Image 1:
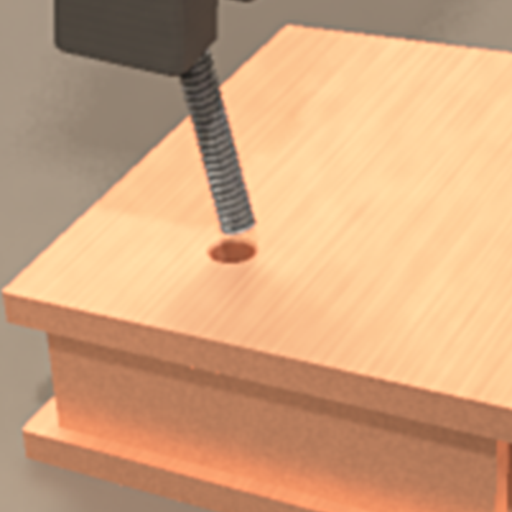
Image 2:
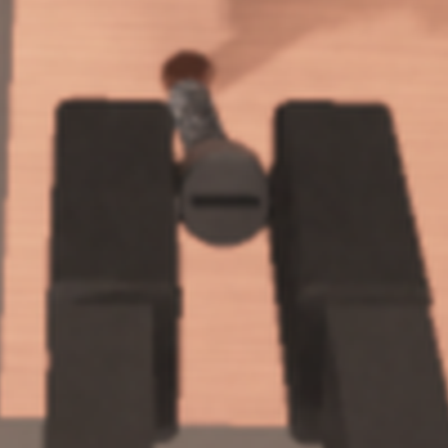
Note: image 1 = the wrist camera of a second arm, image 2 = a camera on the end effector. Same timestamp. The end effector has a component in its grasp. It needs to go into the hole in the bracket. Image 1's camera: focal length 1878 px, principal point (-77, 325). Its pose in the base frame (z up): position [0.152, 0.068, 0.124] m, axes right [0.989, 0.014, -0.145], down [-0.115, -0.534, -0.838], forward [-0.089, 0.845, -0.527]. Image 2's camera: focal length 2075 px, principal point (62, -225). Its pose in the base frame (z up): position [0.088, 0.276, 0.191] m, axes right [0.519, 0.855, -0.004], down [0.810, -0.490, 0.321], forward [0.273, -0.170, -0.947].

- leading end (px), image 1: (238, 227)
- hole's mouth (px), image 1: (232, 250)
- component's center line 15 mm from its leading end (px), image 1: (202, 94)
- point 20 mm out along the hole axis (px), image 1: (221, 76)
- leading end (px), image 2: (189, 99)
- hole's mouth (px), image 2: (188, 76)
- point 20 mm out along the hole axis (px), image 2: (201, 188)
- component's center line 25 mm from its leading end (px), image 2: (219, 183)
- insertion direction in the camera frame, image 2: [0.00, -0.32, 0.95]
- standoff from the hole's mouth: 2.9 mm
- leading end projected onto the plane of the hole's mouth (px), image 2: (188, 85)
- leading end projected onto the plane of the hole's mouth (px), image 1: (240, 251)

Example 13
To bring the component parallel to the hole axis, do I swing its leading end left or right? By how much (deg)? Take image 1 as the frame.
left, 10.5 deg

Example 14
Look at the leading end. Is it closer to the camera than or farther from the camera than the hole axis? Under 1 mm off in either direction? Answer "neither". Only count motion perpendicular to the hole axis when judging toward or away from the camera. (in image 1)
neither

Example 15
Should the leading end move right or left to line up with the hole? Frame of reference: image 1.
left

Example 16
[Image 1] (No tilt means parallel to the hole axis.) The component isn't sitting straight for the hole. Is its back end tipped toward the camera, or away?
Away

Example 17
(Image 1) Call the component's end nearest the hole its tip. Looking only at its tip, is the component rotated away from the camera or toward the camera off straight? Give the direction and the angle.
Toward the camera, 7.4°
